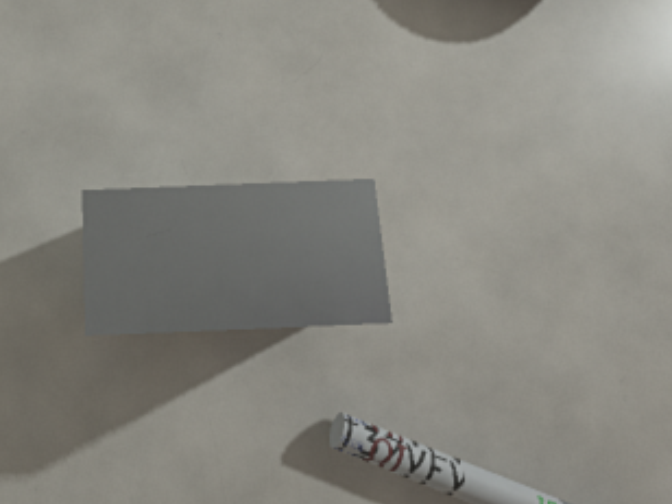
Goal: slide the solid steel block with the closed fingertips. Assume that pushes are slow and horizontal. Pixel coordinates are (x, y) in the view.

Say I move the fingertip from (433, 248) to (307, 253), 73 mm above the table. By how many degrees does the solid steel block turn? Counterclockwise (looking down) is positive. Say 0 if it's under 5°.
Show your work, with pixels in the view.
In the view, it goes mostly left.
The center of mass is at (217, 263). Projected to the push's height, it's at (229, 257).
The push's line passes through the center of mass.
Pushing left, through the center of mass, slides it with almost no turn.
Answer: 0
